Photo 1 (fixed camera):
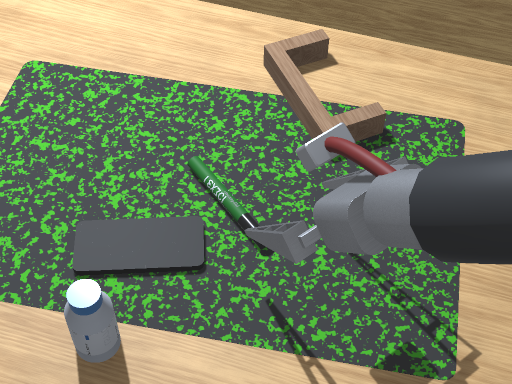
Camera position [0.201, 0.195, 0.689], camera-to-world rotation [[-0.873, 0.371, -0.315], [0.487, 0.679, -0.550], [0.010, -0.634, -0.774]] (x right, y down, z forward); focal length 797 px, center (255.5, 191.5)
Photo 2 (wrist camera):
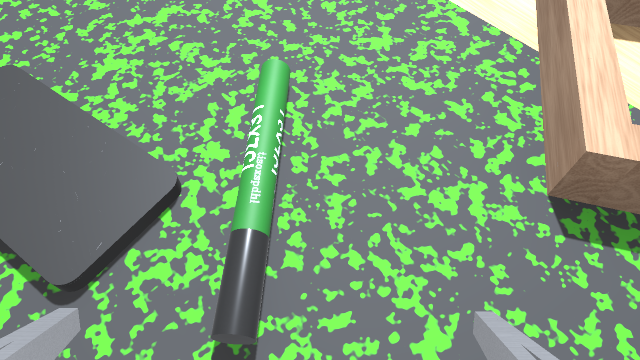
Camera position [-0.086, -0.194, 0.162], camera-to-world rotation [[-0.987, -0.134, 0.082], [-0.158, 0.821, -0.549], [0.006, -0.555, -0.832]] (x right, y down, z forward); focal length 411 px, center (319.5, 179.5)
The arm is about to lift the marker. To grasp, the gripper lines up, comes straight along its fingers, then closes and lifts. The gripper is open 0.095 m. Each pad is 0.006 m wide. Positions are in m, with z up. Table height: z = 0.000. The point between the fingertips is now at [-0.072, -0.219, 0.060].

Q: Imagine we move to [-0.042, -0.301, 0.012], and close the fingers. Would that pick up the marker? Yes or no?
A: Yes

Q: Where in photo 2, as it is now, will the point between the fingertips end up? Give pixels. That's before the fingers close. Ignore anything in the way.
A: [260, 155]

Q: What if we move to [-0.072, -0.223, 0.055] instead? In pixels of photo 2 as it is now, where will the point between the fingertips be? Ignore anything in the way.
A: [282, 308]

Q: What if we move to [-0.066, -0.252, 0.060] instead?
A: [282, 200]

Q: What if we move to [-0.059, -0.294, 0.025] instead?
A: [293, 155]

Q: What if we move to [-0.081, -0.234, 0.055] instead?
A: [322, 273]

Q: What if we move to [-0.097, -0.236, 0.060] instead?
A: [387, 270]

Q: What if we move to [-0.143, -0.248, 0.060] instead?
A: [562, 254]
